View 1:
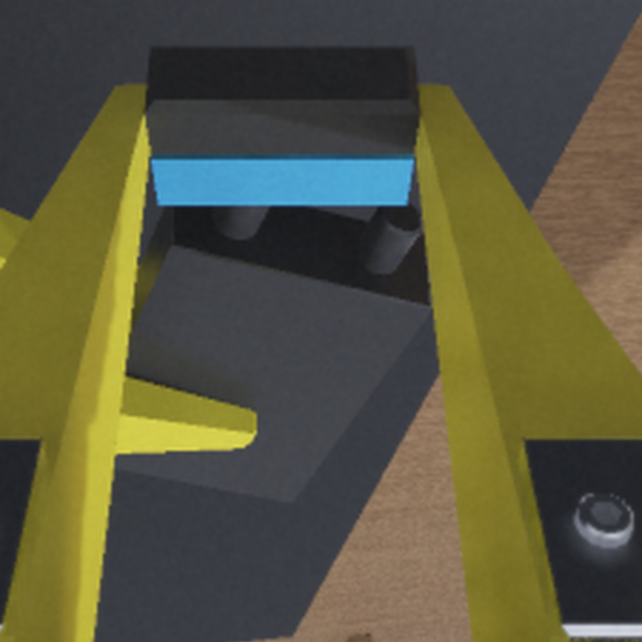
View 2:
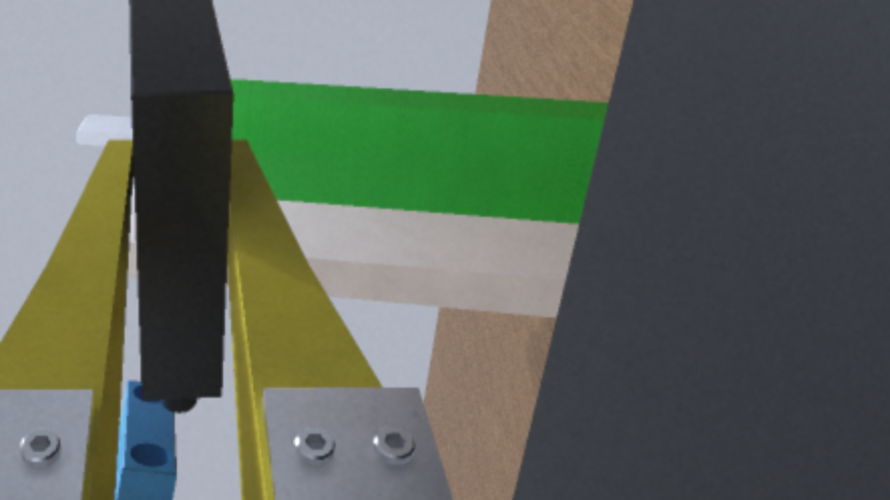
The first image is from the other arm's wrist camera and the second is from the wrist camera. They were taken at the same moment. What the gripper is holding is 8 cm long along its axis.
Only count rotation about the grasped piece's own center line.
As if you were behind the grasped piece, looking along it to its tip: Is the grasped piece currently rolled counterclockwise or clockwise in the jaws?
Counterclockwise

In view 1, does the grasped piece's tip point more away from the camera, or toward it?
Toward
